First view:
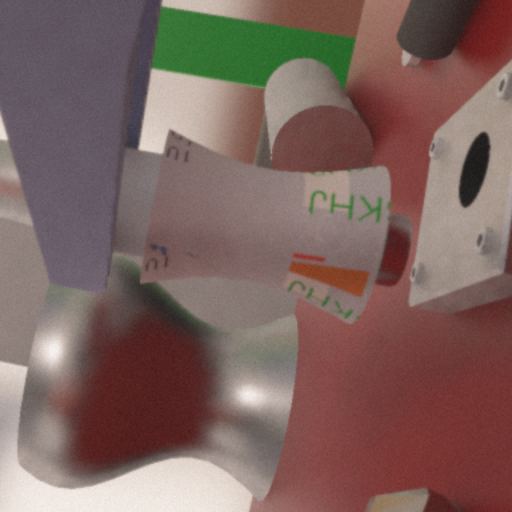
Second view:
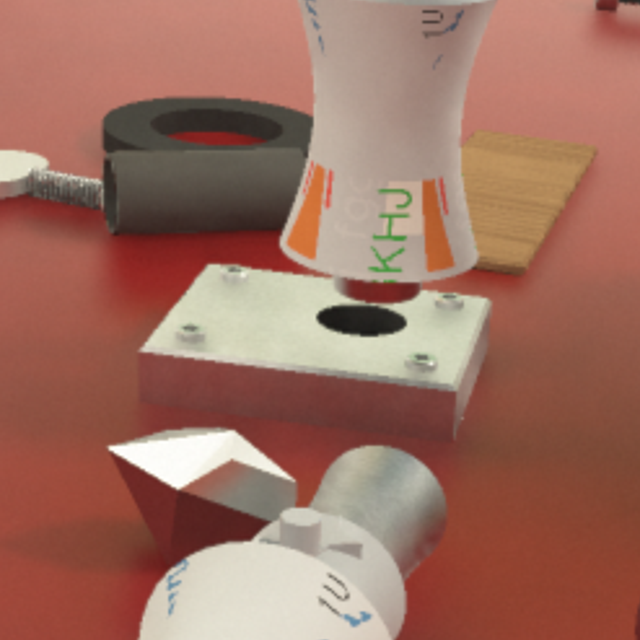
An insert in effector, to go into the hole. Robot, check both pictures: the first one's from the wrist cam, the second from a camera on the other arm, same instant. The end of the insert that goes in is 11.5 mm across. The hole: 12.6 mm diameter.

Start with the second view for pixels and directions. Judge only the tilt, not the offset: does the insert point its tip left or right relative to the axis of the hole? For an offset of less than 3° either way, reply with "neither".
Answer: neither
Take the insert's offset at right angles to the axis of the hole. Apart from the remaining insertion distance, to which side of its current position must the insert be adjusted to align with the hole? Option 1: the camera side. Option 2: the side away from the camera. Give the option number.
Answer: 2
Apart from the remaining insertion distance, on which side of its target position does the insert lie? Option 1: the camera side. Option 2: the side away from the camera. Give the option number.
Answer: 1
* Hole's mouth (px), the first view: [473, 169]
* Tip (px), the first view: [399, 251]
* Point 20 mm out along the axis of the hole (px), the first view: [350, 148]
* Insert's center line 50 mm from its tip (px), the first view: [88, 194]
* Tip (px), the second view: [377, 289]
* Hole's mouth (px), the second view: [361, 319]
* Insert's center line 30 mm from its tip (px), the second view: [391, 55]
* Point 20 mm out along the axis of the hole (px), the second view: [369, 178]
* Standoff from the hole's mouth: 10.8 mm
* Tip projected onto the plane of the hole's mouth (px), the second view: [372, 367]
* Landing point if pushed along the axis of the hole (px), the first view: [470, 264]
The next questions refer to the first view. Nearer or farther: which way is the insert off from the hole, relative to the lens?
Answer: Nearer
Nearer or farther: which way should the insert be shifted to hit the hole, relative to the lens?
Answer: Farther
